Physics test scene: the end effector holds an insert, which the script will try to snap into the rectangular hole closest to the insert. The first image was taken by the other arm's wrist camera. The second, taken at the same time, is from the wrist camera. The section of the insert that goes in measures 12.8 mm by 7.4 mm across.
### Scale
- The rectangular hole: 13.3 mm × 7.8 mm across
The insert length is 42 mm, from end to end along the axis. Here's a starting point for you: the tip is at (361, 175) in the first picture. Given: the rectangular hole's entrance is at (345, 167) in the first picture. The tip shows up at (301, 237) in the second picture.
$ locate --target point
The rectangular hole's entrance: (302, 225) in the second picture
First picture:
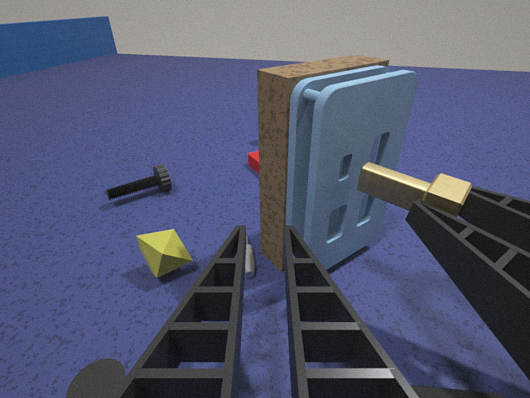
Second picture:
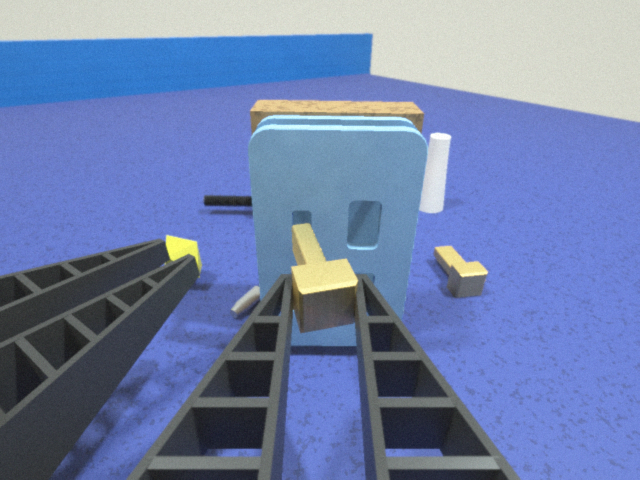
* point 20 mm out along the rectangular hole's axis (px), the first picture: (379, 184)
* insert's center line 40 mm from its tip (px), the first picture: (454, 210)
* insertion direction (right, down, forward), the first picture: [-0.59, -0.44, 0.68]
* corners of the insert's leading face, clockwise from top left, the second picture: (293, 225), (307, 224), (308, 247), (294, 249)
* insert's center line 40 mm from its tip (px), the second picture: (327, 305)
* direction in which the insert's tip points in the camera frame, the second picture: [-0.25, -0.54, 0.80]
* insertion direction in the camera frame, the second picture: [0.00, -0.51, 0.86]
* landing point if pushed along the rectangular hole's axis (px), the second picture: (302, 225)
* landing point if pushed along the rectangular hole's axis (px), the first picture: (345, 167)

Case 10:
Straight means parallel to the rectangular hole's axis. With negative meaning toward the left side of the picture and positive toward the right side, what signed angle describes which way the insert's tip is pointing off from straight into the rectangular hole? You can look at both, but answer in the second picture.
-15°

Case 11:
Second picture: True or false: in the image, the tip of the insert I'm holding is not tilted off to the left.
False

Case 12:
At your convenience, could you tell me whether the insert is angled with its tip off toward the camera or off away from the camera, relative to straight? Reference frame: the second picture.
Toward

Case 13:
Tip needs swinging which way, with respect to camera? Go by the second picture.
Away from the camera.

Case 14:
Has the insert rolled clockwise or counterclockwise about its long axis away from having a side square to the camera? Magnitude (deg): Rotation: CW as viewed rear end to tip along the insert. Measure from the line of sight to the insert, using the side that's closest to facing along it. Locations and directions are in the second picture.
clockwise, 16°
